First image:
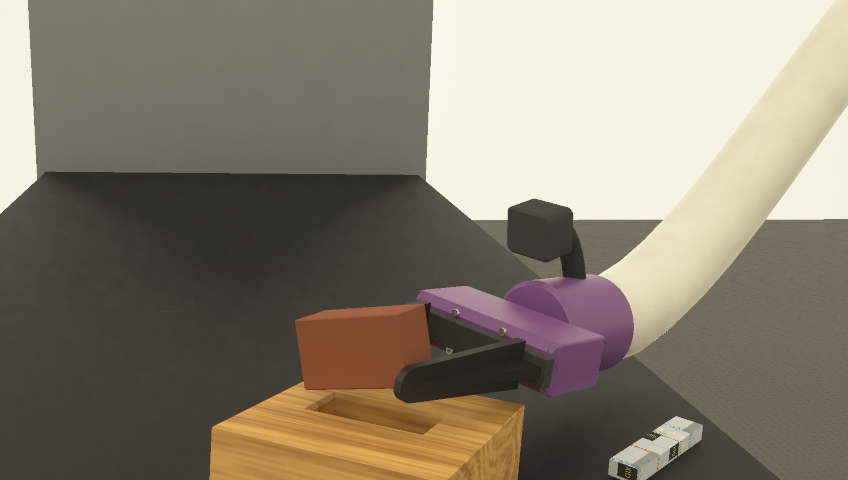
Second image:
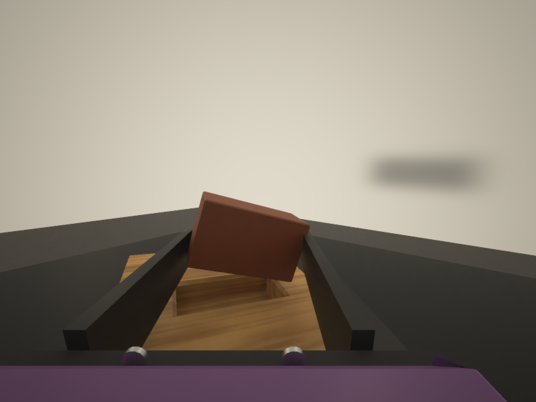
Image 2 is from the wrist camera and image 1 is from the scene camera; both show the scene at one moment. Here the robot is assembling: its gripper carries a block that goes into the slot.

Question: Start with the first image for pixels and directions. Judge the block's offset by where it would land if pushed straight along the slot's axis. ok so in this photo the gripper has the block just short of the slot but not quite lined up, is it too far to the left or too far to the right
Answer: too far to the left

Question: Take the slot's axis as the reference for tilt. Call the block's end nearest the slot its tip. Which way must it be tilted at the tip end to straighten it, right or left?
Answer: left

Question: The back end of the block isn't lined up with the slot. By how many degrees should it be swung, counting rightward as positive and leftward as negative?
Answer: +12°

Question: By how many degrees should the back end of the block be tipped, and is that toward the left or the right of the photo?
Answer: 12°, toward the right.

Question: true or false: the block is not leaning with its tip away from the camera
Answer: true

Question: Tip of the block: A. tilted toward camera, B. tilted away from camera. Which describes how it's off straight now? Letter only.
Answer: A

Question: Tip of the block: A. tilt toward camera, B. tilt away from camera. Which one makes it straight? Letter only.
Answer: B

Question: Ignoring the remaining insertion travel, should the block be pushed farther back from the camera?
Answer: No.

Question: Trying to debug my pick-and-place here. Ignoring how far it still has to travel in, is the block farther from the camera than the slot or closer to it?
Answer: Farther
